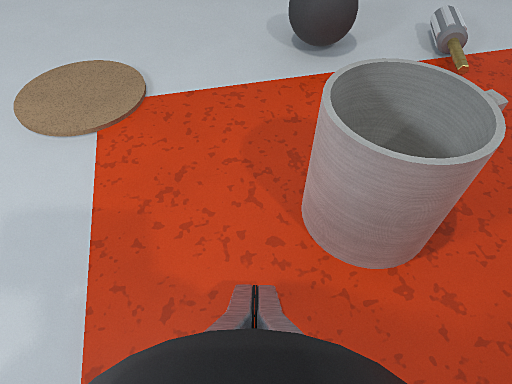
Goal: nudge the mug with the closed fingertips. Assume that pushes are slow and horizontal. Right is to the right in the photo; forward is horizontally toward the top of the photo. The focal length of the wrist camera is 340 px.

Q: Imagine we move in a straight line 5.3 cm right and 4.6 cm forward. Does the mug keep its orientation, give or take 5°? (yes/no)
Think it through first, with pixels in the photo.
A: The push goes from (254, 296) to (348, 219).
In the photo, it goes mostly right.
The center of mass is at (387, 172). Projected to the push's height, it's at (377, 196).
The push's line passes through the center of mass.
Pushing right, through the center of mass, slides it with almost no turn.
Answer: yes

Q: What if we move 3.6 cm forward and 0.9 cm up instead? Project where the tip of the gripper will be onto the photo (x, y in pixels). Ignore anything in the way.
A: (255, 224)

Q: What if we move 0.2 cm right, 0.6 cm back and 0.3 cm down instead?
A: (259, 310)

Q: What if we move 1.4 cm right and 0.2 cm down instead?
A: (282, 298)
